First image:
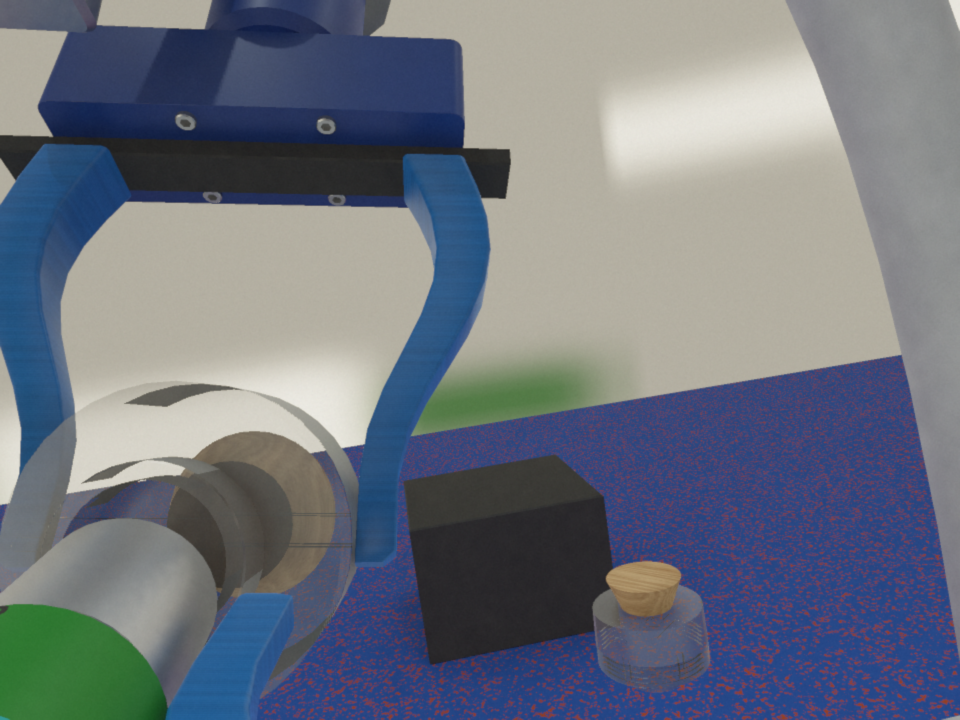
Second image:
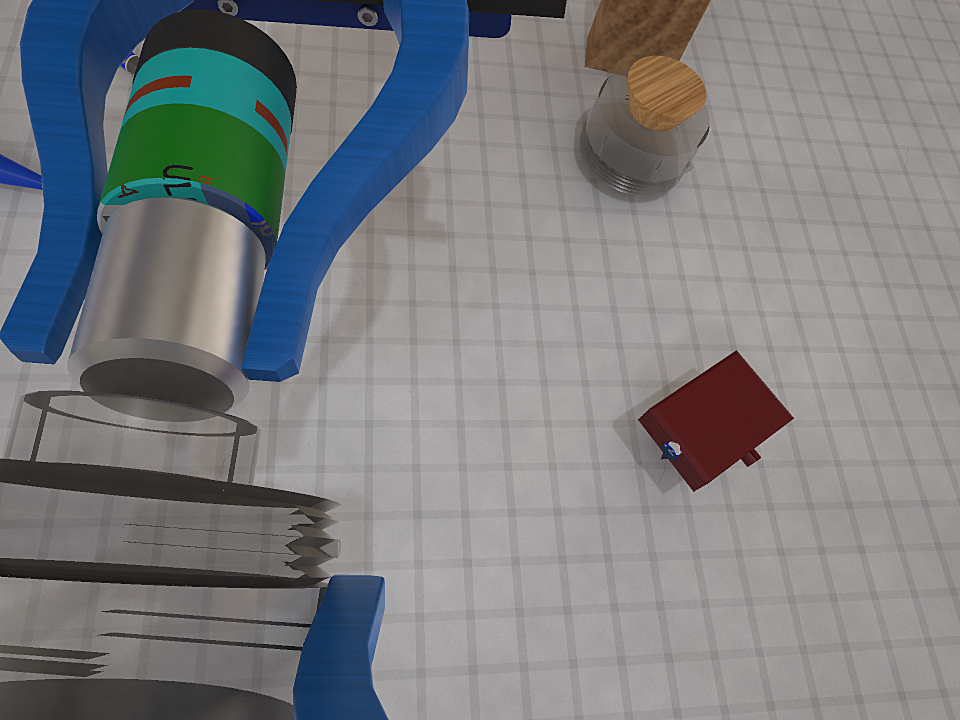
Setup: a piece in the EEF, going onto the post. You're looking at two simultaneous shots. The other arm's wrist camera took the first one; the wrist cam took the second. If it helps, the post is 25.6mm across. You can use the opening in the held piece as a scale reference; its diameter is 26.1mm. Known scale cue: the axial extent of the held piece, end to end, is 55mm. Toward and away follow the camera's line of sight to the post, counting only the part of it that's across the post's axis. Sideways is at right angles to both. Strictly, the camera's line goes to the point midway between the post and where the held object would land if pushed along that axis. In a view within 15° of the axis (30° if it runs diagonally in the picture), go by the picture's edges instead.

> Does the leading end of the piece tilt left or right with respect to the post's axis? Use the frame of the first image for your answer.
left
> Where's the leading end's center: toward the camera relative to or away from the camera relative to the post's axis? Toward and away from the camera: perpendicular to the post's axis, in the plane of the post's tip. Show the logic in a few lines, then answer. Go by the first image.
The first image: leading end at (141, 564), post at (131, 595)
The second image: leading end at (147, 416), post at (159, 392)
Let g be the gap along the axis, d the offset away from the first image's camera, and s the offset to the right in the first image
s ≈ -1.6 mm
In the first image it looks 4.3 mm out along the axis: 0.53 g - 0.85 d - 0.01 s = 4.3
In the second image it looks 3.7 mm out along the axis: 0.91 g + 0.19 d + 0.38 s = 3.7
Solving: g = 5.1 mm, d = -1.8 mm
Answer: toward
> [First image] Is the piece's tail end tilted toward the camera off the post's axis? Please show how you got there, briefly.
Leading end at (141, 564)
50 mm back along its center line: (245, 517)
If it were straight, that would be at (220, 466)
The difference has a component of 24.7 px away from the camera
At about 4.36 px/mm, that's 24.7 / 4.36 = 5.7 mm
Its tail end leans asin(5.7 / 50) = 7° that way, so its leading end points toward the camera
Answer: no
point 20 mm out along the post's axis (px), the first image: (173, 540)
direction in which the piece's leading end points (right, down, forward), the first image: [0.01, -0.07, -1.00]
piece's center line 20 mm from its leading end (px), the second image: (118, 559)
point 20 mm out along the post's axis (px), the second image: (133, 522)
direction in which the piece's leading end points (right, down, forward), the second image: [0.07, -0.96, 0.27]
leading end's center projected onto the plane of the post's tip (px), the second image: (154, 385)
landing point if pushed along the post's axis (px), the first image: (129, 579)
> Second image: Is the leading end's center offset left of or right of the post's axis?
left
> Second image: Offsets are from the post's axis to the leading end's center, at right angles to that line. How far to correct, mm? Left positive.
-0.9 mm
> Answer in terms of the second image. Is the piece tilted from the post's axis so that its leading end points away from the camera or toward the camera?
toward
